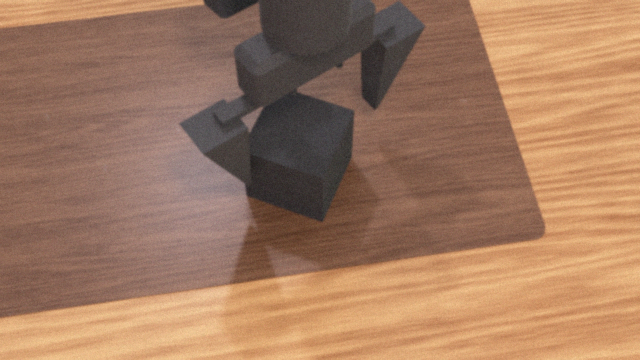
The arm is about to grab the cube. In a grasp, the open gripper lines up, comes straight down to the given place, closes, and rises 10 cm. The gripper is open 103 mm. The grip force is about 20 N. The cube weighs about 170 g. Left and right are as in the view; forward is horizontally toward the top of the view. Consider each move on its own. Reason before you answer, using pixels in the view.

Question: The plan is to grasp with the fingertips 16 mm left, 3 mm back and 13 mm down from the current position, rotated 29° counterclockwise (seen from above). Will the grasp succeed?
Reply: Open fingertips: (250, 212) and (316, 99)
Their height above the table: 22 mm
Way in: clear.
The fingers overlap it by 35 mm from their tips.
Width at the pads: 57 mm
Once gripped, the pads press on it head-on.
Weight: about 170 g
Center of mass: (299, 154), 11 mm horizontally from the middle of where it's gripped
The pads can hold that.
Answer: Yes

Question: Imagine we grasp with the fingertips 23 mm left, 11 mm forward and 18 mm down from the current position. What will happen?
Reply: Open fingertips: (213, 176) and (334, 105)
Their height above the table: 17 mm
Way in: clear.
The fingers overlap it by 40 mm from their tips.
They meet a corner or a slope.
That's too steep for friction to hold.
Answer: It slips out as the fingers close.

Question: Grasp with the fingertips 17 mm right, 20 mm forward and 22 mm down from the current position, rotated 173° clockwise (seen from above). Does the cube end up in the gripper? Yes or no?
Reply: Open fingertips: (278, 175) and (383, 94)
Their height above the table: 13 mm
Way in: a finger hits the cube at (281, 145).
Answer: No

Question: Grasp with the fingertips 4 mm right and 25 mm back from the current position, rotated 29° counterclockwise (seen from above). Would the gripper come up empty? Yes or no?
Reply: Open fingertips: (279, 232) and (345, 113)
Their height above the table: 35 mm
Way in: clear.
The fingers overlap it by 22 mm from their tips.
Width at the pads: 57 mm
Once gripped, the pads press on it head-on.
Weight: about 170 g
Center of mass: (299, 154), 16 mm horizontally from the middle of where it's gripped
The pads can hold that.
Answer: No

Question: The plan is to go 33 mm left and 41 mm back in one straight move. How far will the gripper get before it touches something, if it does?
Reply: Path of the gripper's tip: (308, 139) to (257, 191)
Height above the table: 35 mm to 35 mm
After 23 mm, a finger hits the cube at (353, 113).
Answer: About 23 mm

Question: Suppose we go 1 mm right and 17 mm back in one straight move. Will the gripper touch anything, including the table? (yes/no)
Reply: Path of the gripper's tip: (308, 139) to (309, 159)
Height above the table: 35 mm to 35 mm
Nothing is in the way.
Answer: no

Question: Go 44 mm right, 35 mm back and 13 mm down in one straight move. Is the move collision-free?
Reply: Path of the gripper's tip: (308, 139) to (373, 193)
Height above the table: 35 mm to 22 mm
Nothing is in the way.
Answer: Yes

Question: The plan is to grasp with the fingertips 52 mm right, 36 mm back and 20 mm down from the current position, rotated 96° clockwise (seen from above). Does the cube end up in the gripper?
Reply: Open fingertips: (345, 145) and (427, 259)
Their height above the table: 15 mm
Way in: a finger hits the cube at (339, 114).
Answer: No
